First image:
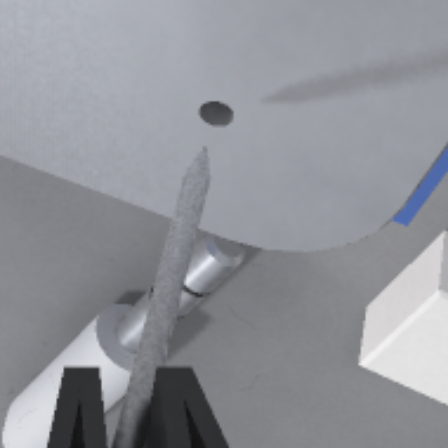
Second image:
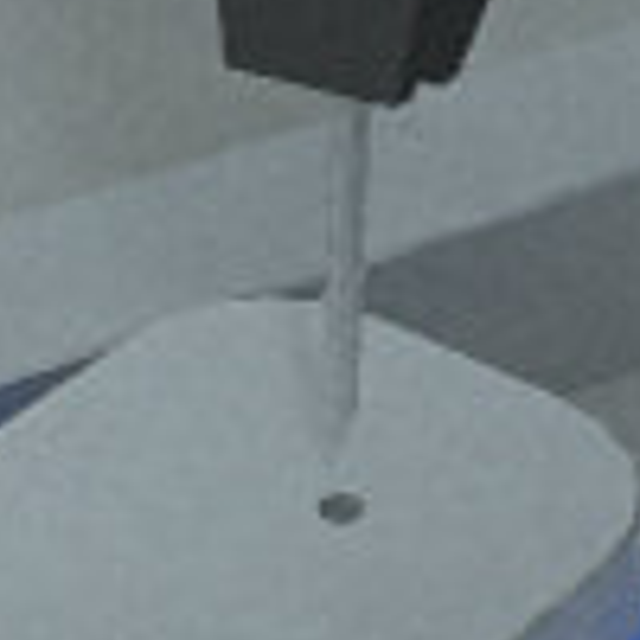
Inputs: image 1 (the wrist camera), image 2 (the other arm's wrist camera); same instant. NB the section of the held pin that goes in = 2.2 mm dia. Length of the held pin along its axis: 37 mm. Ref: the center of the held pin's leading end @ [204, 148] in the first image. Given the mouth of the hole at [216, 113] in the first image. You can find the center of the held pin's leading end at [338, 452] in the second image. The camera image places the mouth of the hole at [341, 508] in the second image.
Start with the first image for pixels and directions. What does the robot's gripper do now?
It's lined up and straight, so guide it straight in.
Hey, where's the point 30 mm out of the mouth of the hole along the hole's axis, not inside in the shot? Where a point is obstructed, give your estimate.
[146, 394]
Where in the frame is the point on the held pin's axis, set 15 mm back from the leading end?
[170, 282]
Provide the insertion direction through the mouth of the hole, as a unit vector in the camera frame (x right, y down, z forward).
[0.29, -0.70, 0.66]
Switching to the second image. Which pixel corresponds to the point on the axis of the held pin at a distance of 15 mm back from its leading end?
[345, 248]
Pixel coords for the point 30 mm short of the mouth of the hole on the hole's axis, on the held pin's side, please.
[356, 89]
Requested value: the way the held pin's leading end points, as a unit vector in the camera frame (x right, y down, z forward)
[0.06, 0.78, 0.62]
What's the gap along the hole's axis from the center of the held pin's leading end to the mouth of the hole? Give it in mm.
4.5 mm
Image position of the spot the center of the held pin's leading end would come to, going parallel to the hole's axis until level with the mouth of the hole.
[336, 509]
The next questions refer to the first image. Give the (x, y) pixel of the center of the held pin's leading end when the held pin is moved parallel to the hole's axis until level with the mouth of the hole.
[214, 111]
